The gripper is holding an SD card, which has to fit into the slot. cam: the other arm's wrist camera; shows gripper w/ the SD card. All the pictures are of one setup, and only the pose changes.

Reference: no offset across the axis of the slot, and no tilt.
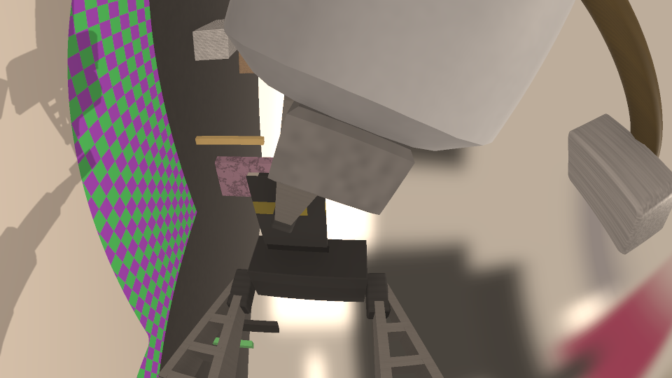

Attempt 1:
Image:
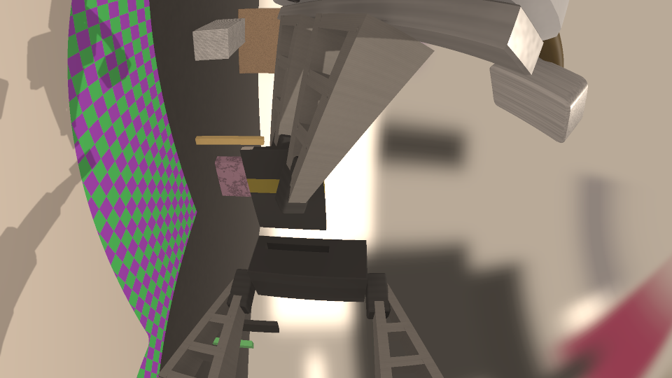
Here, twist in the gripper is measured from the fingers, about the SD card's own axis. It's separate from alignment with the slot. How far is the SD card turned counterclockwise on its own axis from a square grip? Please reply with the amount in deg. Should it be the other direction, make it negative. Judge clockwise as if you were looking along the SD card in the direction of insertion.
-28
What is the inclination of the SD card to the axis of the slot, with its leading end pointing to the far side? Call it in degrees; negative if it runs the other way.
0
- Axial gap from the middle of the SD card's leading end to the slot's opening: 11 mm

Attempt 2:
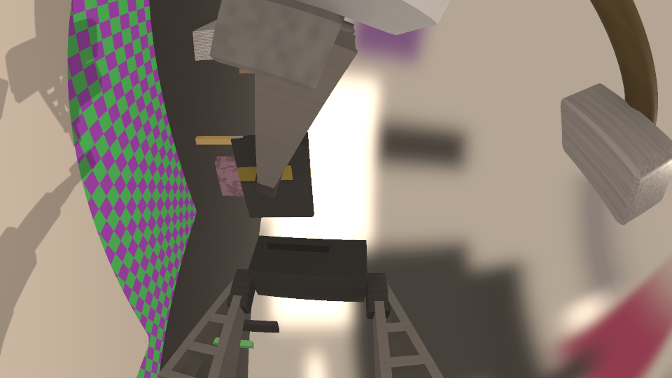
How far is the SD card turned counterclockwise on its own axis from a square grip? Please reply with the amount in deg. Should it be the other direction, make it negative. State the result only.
5
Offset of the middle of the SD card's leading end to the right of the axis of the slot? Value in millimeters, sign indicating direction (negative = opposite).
-3
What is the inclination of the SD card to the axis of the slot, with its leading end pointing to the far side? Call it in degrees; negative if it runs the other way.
-3
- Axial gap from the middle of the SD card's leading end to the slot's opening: 12 mm

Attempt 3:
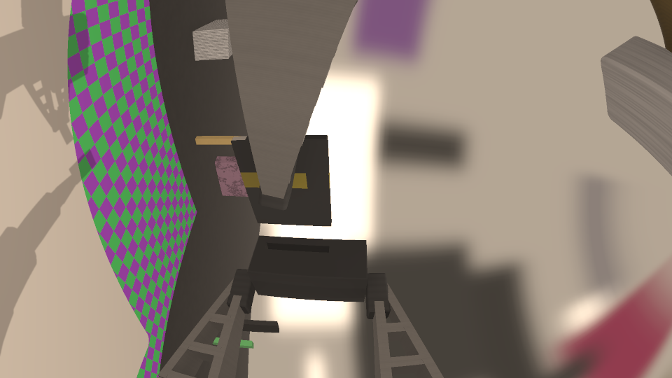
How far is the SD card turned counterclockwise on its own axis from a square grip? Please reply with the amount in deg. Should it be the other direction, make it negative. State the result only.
0
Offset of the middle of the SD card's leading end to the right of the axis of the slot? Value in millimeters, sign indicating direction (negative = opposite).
1
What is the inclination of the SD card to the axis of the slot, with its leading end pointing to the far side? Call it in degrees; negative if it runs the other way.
5
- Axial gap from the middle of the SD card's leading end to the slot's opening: 19 mm

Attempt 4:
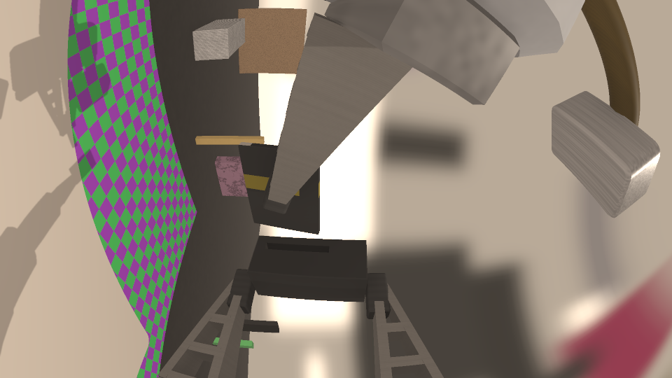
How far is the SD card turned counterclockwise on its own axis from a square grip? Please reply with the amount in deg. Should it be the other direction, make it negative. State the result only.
-14
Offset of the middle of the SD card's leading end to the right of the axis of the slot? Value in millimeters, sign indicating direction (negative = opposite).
-2
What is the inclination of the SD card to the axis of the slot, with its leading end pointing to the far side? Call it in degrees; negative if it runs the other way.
1
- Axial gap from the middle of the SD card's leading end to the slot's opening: 12 mm

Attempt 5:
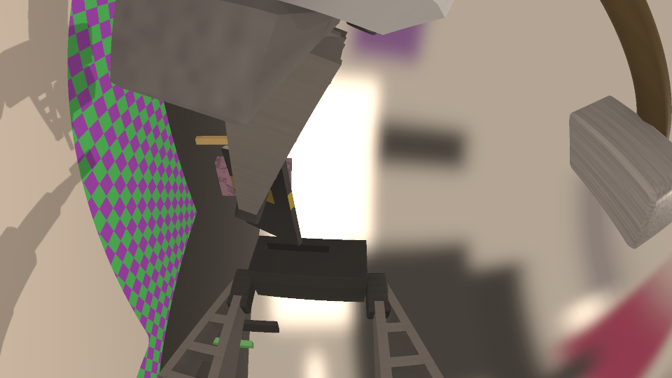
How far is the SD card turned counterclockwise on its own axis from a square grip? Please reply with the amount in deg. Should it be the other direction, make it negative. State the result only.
-25
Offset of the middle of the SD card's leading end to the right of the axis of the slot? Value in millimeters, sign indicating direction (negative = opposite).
-7
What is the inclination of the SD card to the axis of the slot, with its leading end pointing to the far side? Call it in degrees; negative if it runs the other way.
-1
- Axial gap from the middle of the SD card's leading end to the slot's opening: 11 mm

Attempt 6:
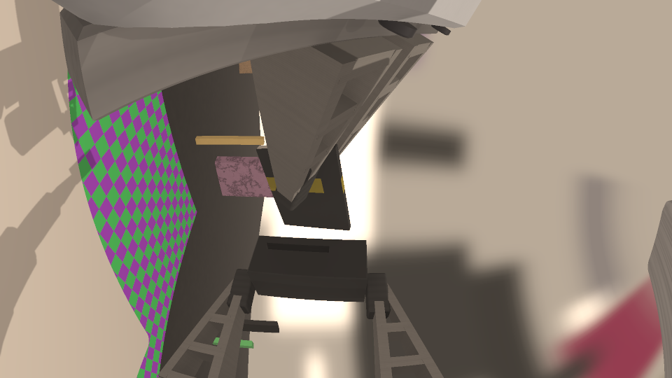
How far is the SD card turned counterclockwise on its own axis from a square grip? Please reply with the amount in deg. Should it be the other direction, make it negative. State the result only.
16
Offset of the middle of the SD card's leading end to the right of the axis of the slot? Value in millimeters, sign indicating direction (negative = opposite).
8
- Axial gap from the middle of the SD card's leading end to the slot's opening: 13 mm

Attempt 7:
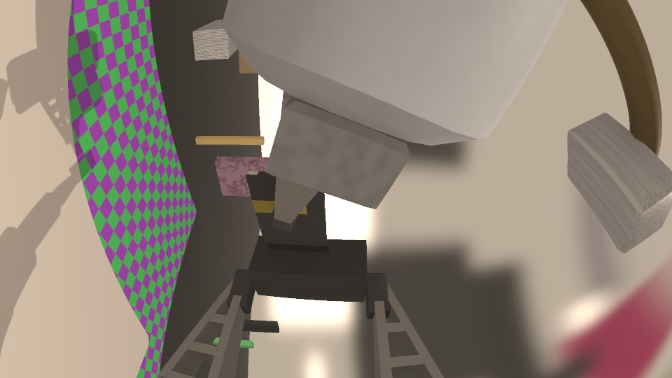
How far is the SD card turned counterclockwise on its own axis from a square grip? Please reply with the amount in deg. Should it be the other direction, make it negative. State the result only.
0
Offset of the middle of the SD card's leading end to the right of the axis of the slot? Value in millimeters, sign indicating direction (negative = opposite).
0
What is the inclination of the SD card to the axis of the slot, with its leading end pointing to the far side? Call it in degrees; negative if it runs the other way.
0
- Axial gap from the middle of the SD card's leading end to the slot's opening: 2 mm
